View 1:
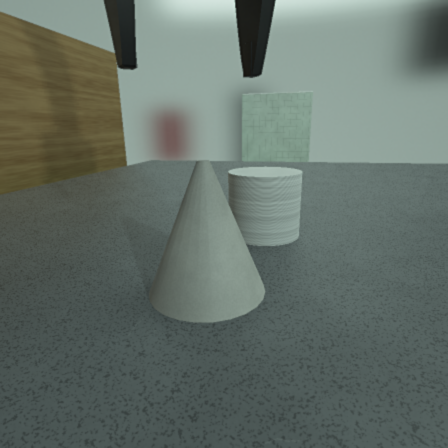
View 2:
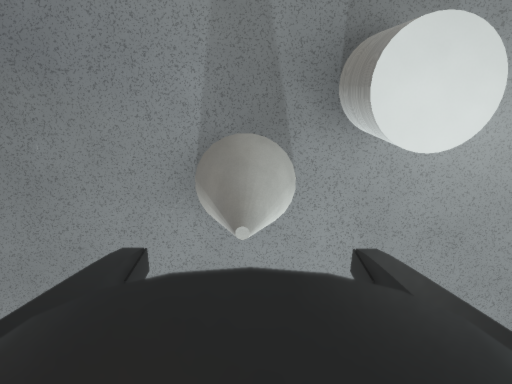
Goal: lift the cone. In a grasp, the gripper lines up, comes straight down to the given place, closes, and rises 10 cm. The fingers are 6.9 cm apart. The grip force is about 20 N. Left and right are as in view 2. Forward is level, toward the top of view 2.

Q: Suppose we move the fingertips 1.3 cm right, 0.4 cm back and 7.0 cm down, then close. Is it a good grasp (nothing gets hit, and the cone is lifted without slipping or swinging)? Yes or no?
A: No

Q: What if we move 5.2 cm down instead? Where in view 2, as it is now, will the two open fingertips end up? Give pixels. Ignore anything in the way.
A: (180, 204) and (320, 204)

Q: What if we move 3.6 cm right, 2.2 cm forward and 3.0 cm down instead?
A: (253, 171) and (422, 173)
